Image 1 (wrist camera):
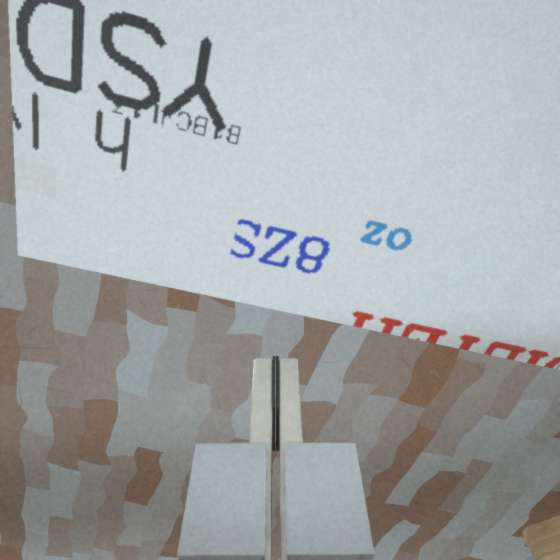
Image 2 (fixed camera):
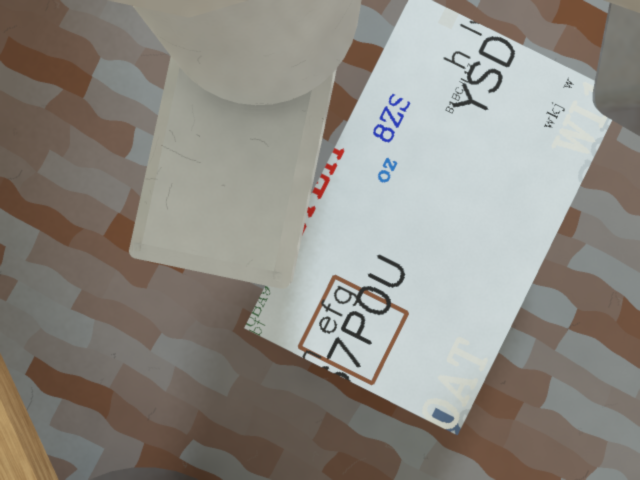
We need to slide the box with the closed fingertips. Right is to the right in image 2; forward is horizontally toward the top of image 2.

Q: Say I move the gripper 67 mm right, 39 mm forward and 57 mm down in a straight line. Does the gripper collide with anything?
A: Yes.
